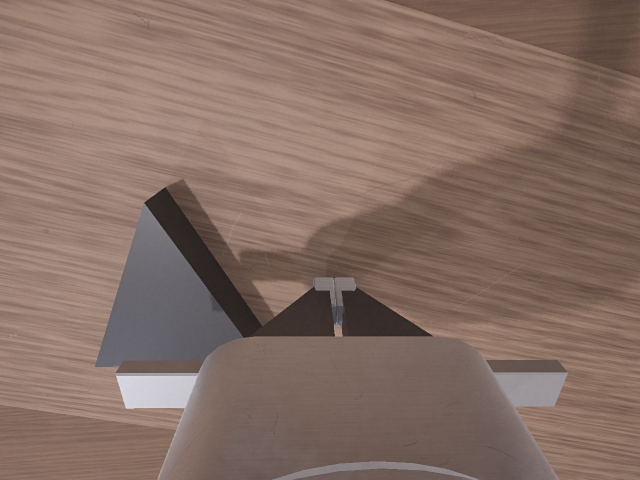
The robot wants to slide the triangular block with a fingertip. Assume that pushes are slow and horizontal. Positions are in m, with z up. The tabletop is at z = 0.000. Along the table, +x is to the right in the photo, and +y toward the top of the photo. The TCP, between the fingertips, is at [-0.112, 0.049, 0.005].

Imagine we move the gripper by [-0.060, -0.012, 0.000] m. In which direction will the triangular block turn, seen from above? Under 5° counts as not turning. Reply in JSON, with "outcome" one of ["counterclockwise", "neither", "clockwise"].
{"outcome": "clockwise"}

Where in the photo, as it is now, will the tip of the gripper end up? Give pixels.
[201, 311]

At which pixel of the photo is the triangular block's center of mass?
[177, 305]

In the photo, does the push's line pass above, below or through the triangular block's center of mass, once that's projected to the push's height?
Below it
